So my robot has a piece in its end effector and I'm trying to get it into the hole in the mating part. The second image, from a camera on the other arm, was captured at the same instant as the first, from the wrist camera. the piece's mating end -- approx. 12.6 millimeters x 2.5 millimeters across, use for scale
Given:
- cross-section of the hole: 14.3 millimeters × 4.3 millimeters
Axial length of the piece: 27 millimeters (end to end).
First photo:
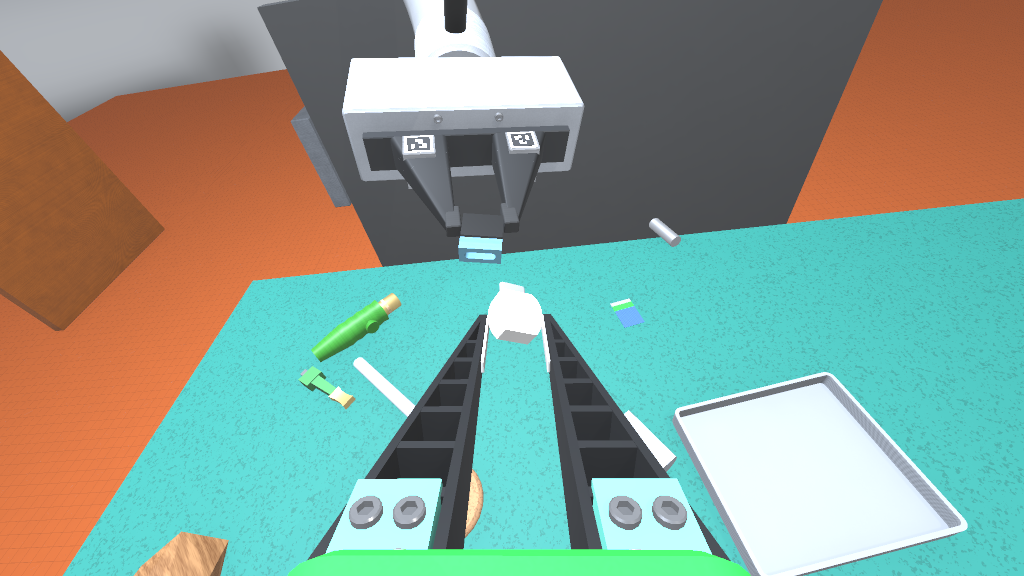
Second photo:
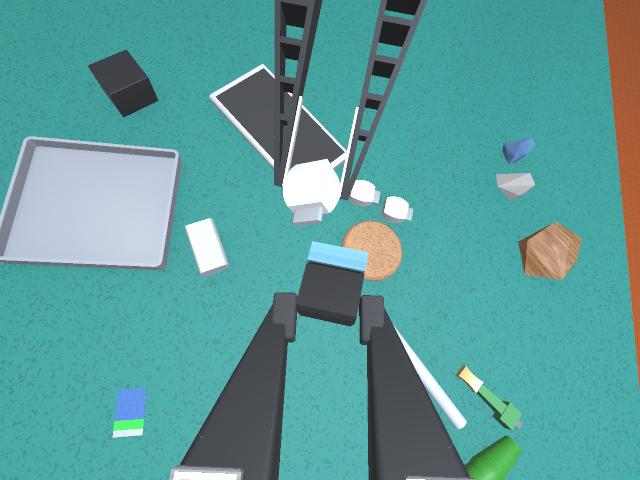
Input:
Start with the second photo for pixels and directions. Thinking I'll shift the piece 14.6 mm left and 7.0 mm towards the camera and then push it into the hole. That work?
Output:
No. That move goes the wrong way. Tilt the piece's rear end 6° right, pivoting on its tip. Twist it 23° counterclockwise, as seen from its rear end. Move the piece 14.6 mm right and 7.0 mm towards the camera. Then push it straight in.
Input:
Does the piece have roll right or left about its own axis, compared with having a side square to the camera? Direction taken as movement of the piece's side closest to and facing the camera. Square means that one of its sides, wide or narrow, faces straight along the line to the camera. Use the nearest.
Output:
Left
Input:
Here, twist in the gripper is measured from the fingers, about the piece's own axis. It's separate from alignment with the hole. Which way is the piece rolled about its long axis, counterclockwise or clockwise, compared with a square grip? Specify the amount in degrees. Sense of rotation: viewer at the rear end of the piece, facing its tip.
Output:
Clockwise, 27°
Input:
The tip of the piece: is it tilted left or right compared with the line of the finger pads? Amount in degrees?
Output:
Right, 5°
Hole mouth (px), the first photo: (480, 256)
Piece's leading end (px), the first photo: (511, 285)
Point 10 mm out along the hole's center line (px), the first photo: (478, 272)
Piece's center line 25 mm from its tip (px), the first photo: (516, 333)
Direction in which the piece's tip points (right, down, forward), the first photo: [-0.08, -0.79, 0.61]
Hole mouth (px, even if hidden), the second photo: (339, 252)
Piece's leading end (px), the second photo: (306, 222)
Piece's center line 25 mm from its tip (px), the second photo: (314, 171)
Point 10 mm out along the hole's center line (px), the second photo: (345, 228)
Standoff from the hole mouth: 12.0 mm
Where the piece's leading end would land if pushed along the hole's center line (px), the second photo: (298, 250)
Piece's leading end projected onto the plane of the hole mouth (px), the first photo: (512, 265)
